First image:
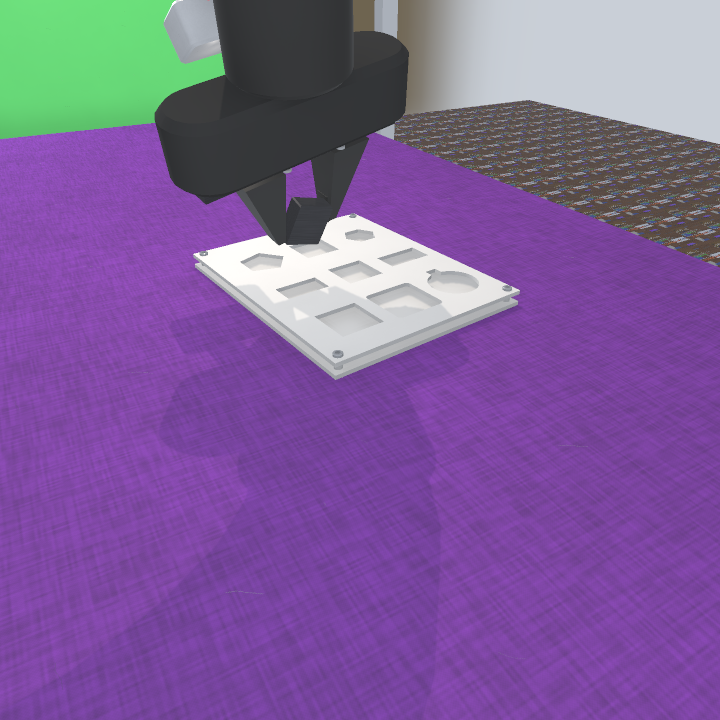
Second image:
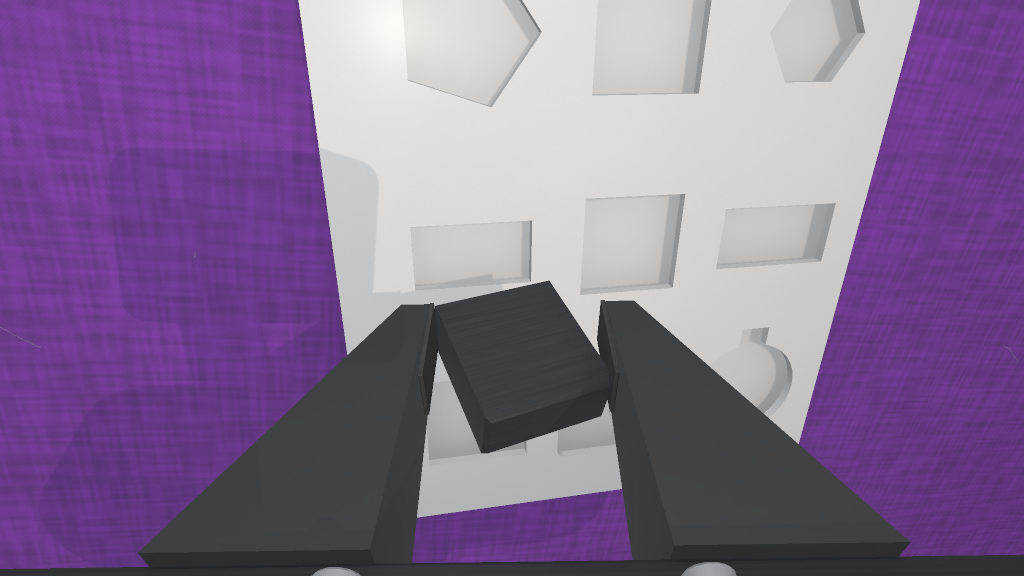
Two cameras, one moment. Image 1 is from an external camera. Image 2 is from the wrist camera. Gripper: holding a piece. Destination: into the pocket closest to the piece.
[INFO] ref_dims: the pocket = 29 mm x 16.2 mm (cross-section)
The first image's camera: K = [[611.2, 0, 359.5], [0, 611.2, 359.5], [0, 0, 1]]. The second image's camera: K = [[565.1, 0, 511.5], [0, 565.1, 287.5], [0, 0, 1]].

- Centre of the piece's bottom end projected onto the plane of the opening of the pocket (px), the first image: (300,287)
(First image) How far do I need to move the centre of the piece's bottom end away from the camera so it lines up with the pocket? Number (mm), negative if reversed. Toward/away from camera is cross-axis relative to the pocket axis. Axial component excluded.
-1
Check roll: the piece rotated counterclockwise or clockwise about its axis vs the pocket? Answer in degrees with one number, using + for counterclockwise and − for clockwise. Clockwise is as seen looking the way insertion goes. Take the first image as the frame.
0.0
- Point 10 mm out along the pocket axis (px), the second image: (478,271)
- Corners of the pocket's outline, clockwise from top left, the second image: (410,227), (532,220), (531,282), (415,290)
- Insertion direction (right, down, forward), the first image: [0.00, 0.84, 0.54]
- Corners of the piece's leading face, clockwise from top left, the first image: (279,236), (309,235), (316,244), (286,244)
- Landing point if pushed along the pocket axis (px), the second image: (471,251)
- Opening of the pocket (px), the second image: (473,255)
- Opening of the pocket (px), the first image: (302,287)
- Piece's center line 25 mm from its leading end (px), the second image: (546,412)
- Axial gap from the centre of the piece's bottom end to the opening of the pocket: 31 mm
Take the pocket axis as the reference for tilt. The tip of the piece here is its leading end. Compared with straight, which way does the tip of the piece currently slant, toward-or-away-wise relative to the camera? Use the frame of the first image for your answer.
Away from the camera
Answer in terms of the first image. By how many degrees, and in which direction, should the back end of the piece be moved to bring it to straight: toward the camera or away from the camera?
10.1°, away from the camera
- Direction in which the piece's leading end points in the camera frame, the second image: [-0.39, -0.66, 0.64]
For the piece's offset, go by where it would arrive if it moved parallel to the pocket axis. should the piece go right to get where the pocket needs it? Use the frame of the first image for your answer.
yes
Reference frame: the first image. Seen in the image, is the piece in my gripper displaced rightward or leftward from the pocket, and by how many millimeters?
Leftward, 1 mm
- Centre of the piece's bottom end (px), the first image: (298,240)
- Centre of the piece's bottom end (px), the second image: (490,309)
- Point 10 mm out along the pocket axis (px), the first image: (301,273)
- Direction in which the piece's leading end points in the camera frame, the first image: [-0.38, 0.70, 0.60]
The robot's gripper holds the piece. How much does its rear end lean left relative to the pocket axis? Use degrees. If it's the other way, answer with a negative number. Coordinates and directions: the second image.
-7.7
